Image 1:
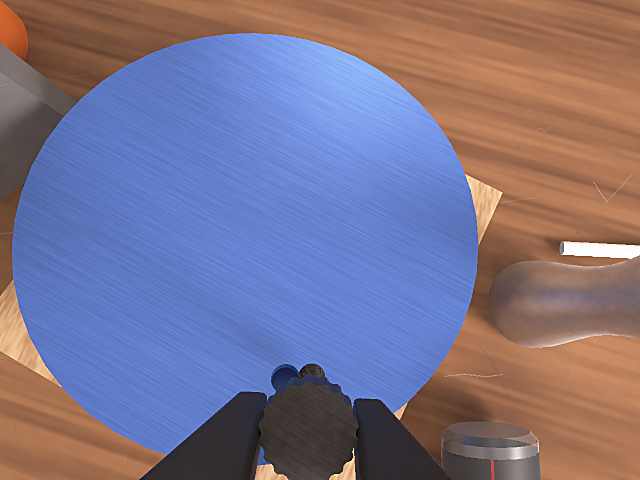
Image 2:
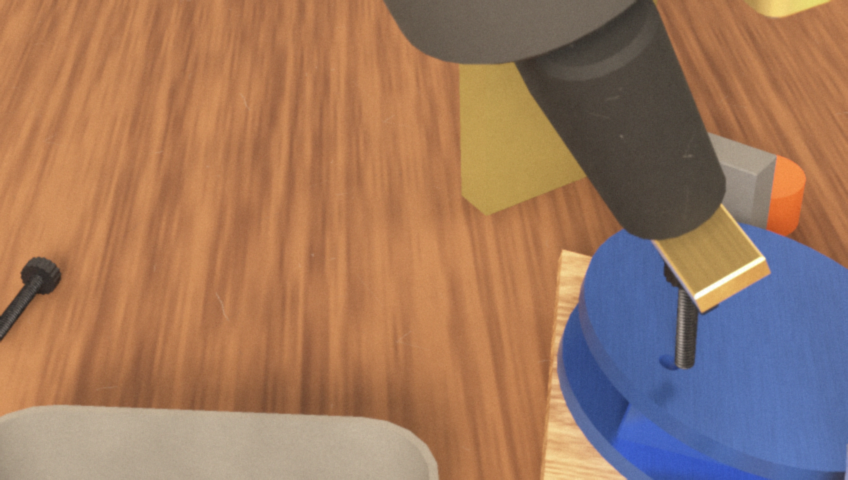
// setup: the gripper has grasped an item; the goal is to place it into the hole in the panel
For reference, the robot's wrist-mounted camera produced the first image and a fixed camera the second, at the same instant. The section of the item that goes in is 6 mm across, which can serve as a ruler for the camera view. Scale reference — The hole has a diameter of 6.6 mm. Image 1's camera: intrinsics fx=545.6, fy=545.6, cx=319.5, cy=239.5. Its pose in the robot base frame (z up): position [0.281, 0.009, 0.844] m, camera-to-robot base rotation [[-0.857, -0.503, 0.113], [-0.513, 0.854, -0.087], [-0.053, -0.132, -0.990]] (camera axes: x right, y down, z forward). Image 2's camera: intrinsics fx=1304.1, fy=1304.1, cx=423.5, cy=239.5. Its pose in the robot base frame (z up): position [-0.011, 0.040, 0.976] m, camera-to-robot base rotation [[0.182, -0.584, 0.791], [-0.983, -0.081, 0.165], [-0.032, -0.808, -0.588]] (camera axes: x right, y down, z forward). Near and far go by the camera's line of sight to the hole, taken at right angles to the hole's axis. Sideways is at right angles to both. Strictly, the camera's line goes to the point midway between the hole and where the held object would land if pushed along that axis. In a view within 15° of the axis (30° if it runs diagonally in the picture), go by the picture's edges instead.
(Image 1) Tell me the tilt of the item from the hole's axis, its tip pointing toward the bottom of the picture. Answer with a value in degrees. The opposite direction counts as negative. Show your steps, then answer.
Tip at [311, 376]
30 mm back along its center line: [309, 413]
If it were straight, that would be at [320, 356]
The difference has a component of 55.6 px toward the bottom of the picture
At about 6.28 px/mm, that's 55.6 / 6.28 = 8.9 mm
Its rear end leans asin(8.9 / 30) = 17° that way, so its tip points toward the top of the picture
Answer: -17
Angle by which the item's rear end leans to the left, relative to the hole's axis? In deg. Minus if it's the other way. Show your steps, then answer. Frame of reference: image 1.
Tip at [311, 376]
30 mm back along its center line: [309, 413]
If it were straight, that would be at [320, 356]
The difference has a component of 10.7 px to the left
At about 6.09 px/mm, that's 10.7 / 6.09 = 1.8 mm
Its rear end leans asin(1.8 / 30) = 3° that way, so its tip points to the right
Answer: 3
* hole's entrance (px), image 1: [285, 378]
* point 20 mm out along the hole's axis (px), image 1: [286, 367]
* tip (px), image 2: [684, 362]
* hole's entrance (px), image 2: [669, 362]
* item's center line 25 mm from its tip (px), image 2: [688, 300]
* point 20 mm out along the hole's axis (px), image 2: [692, 312]
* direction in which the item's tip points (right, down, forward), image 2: [0.09, 0.76, 0.65]
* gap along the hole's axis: 5.5 mm
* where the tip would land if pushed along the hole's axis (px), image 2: [678, 376]
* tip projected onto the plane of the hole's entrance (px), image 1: [310, 379]
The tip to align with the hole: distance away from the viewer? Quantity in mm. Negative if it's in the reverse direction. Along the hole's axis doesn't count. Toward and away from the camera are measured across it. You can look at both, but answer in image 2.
4.0
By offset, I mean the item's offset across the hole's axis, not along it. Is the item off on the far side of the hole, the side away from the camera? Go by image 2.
No
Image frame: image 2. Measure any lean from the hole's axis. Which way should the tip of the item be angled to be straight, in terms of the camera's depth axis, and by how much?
Toward the camera, 10°
